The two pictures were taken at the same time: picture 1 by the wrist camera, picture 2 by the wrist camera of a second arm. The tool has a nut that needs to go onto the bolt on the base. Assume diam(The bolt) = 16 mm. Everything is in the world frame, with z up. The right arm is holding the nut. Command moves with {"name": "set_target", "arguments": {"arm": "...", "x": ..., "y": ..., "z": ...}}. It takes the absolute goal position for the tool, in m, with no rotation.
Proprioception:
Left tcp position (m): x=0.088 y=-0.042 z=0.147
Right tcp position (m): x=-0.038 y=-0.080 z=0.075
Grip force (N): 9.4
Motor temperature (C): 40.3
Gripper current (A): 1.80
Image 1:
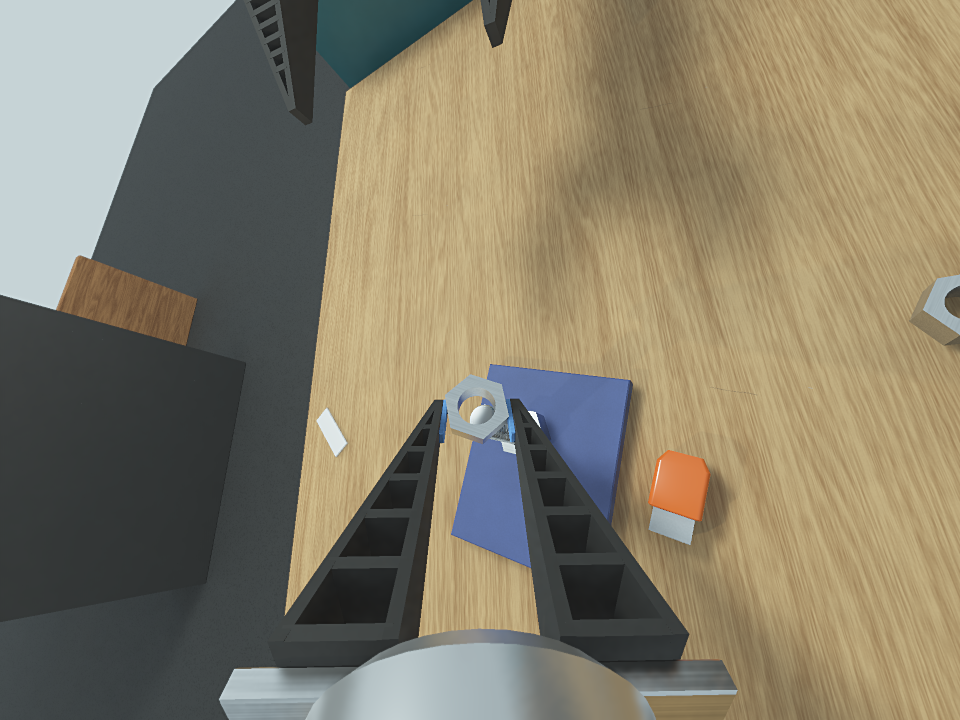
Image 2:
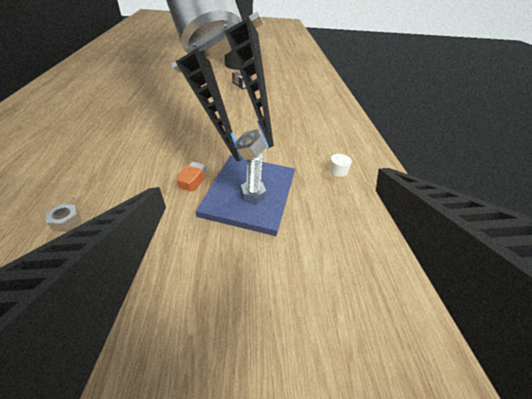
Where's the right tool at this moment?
x=-0.038 y=-0.080 z=0.075
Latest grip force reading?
9.4 N
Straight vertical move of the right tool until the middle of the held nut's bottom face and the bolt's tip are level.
{"name": "set_target", "arguments": {"arm": "right", "x": -0.038, "y": -0.080, "z": 0.067}}
